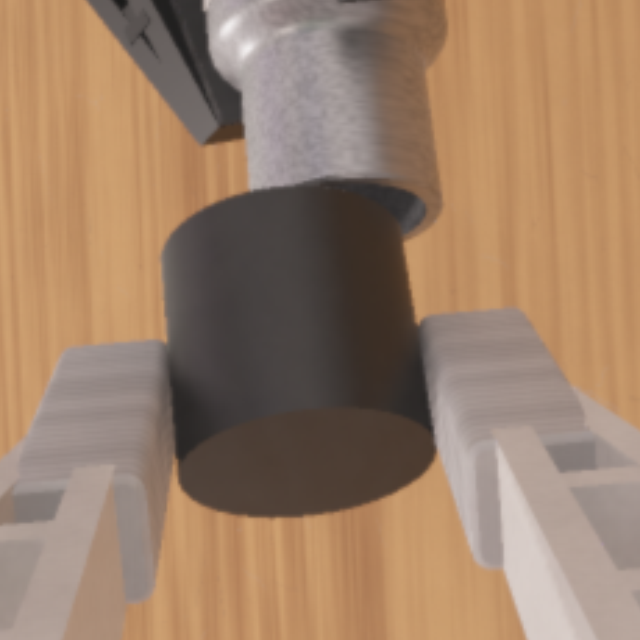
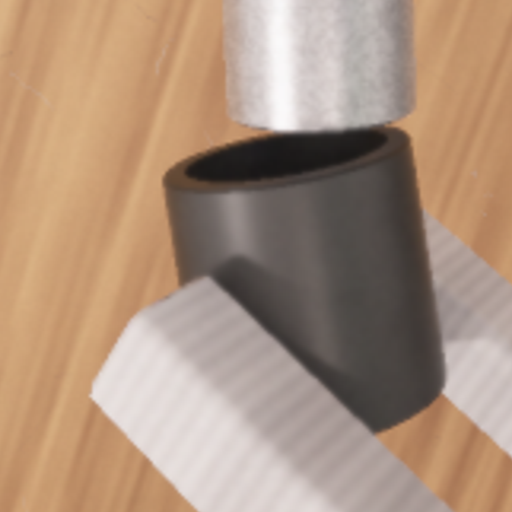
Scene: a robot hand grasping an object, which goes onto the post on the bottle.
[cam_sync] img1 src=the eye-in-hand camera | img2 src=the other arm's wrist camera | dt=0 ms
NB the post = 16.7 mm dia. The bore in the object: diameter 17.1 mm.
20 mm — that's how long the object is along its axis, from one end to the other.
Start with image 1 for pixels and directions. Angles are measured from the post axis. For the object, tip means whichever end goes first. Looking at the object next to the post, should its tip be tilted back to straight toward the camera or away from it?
Its tip should be tilted back toward the camera.
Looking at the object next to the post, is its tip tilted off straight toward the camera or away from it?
Its tip is tilted off away from the camera.
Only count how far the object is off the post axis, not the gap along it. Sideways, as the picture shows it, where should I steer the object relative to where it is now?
Further right
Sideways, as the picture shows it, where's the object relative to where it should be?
Too far left
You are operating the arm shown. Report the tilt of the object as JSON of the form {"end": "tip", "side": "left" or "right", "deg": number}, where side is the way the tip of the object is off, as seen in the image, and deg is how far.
{"end": "tip", "side": "left", "deg": 2}
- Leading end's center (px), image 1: [282, 250]
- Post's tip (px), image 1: [348, 218]
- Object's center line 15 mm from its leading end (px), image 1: [300, 406]
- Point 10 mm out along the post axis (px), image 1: [360, 325]
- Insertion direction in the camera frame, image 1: [-0.10, -0.91, 0.41]
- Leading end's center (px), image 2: [286, 153]
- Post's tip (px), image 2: [322, 111]
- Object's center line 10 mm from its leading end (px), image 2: [305, 270]
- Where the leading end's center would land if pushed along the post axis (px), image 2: [285, 126]
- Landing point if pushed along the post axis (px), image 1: [279, 225]
